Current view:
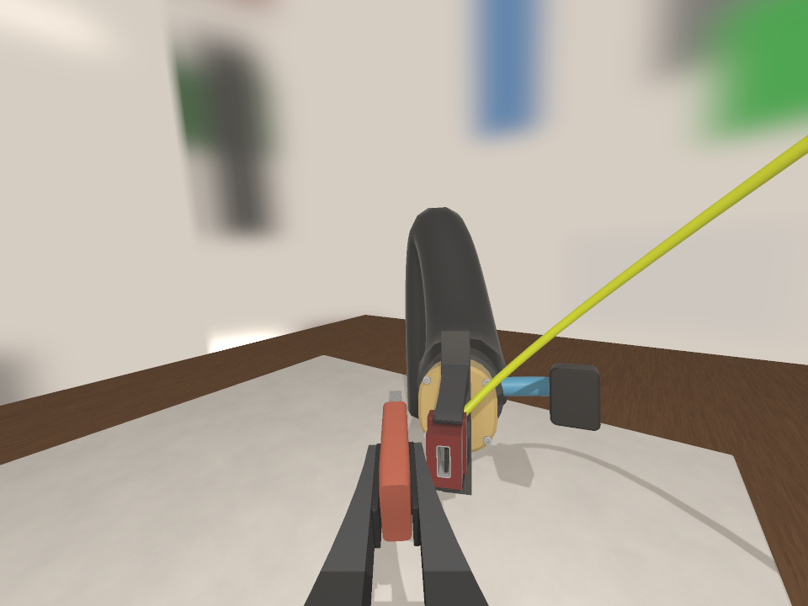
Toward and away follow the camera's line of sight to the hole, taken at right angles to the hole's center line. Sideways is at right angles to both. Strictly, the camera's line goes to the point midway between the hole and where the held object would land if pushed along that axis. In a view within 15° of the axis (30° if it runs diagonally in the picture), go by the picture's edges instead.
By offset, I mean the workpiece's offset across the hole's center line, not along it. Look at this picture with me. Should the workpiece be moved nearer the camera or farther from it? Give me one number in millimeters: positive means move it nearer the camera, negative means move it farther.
-19.2 mm
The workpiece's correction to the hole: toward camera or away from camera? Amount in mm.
Away from camera, 19.2 mm.
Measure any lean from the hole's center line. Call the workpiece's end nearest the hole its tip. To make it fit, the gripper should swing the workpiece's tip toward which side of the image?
Right
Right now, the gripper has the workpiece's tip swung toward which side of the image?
Left
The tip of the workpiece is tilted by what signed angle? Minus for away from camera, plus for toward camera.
+8°
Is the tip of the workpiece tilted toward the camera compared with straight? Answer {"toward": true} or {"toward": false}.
{"toward": true}
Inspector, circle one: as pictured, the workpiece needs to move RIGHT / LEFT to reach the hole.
Right
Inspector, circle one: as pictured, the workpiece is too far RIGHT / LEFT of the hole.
Left
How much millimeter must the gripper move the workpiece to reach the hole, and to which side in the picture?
25.0 mm to the right
